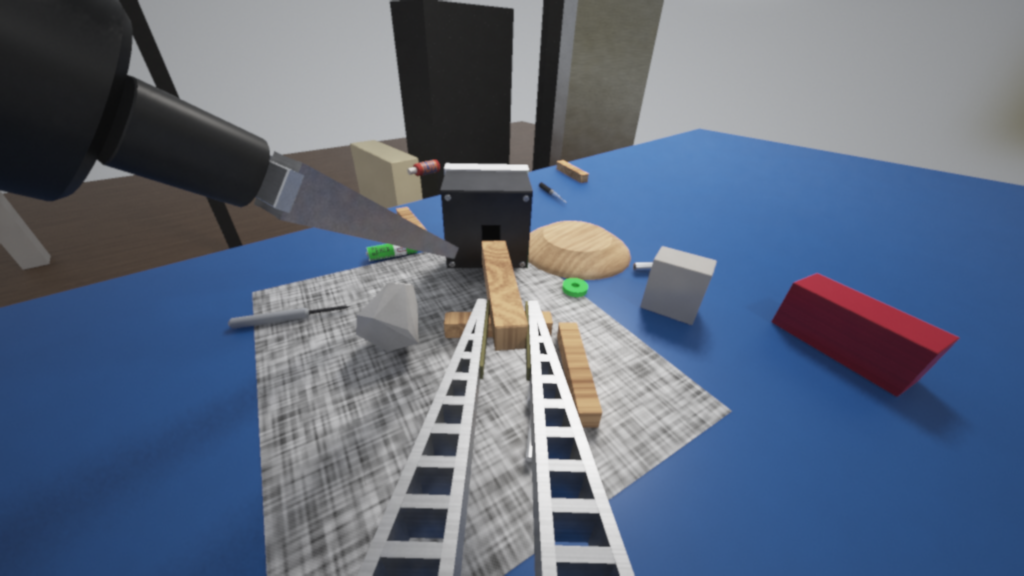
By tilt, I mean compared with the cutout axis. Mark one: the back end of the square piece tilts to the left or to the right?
right
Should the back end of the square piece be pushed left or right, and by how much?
Left, 4°
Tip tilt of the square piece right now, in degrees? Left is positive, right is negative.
+4°
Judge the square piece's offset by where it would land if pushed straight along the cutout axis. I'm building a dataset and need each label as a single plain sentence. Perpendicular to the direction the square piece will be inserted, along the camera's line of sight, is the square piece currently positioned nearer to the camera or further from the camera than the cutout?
It is positioned nearer to the camera.
